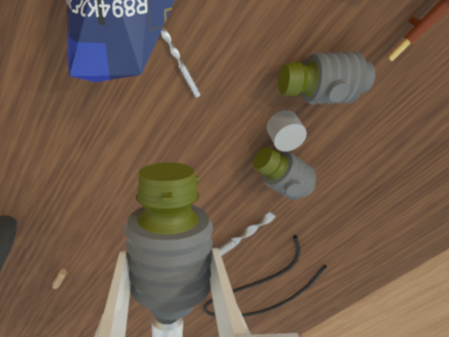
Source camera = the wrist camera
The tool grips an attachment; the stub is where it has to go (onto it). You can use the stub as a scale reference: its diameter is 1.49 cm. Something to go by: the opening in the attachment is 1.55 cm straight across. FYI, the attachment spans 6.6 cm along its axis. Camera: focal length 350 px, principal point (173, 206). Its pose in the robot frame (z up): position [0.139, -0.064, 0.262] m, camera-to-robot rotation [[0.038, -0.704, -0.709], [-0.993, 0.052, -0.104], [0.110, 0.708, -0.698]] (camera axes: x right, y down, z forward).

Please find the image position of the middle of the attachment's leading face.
(170, 303)
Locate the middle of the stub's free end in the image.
(167, 316)
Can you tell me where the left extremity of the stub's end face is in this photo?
(155, 316)
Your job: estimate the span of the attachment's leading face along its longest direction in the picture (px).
47
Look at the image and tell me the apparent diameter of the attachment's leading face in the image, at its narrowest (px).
32
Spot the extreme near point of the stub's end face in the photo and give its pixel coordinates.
(167, 324)
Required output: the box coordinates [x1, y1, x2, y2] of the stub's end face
[155, 309, 178, 324]
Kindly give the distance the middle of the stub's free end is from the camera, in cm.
17.5 cm
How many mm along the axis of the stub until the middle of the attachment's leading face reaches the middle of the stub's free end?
7.0 mm
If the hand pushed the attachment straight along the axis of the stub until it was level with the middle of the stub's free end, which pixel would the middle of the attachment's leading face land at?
(171, 315)
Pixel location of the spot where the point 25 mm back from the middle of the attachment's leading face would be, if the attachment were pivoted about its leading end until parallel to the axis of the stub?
(170, 258)
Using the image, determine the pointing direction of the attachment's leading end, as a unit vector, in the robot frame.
[-0.94, -0.02, 0.34]
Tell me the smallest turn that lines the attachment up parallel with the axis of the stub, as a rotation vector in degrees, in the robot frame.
[0, 2, -1]
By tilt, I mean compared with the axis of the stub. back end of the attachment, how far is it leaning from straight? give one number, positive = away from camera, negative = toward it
-2°
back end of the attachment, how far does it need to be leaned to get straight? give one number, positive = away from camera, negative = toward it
+2°
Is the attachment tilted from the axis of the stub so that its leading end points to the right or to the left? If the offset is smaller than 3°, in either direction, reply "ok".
ok
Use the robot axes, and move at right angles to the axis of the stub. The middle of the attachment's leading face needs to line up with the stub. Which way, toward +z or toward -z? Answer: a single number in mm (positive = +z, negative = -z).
0.6
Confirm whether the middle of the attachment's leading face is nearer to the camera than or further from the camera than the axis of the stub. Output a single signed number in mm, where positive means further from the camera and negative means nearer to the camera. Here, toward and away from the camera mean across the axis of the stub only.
0.9
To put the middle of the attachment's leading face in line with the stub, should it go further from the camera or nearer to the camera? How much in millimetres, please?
0.9 mm nearer
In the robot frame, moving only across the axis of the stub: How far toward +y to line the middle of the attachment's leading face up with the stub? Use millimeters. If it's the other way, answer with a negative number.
2.0
